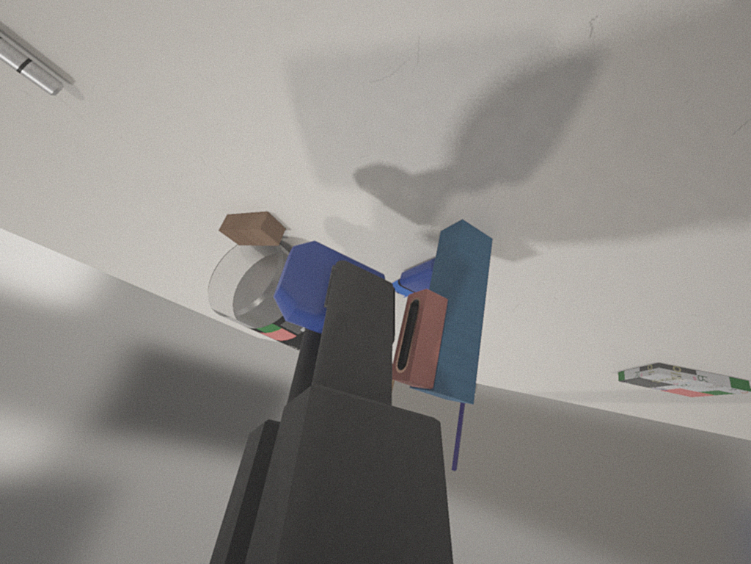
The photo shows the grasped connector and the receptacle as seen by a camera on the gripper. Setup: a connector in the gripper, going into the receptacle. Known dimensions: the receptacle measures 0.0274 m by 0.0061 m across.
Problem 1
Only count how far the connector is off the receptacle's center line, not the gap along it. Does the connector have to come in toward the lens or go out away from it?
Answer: in
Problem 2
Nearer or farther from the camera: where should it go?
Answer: nearer
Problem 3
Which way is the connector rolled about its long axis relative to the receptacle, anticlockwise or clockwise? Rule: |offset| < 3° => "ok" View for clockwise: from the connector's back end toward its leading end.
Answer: anticlockwise
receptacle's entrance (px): [408, 333]
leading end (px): [391, 315]
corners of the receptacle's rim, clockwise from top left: [411, 301], [420, 298], [405, 370], [396, 369]
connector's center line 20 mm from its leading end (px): [345, 296]
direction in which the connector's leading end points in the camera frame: [0.84, 0.39, 0.38]
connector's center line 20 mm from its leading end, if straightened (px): [345, 296]
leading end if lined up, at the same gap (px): [394, 327]
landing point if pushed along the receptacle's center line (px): [404, 321]
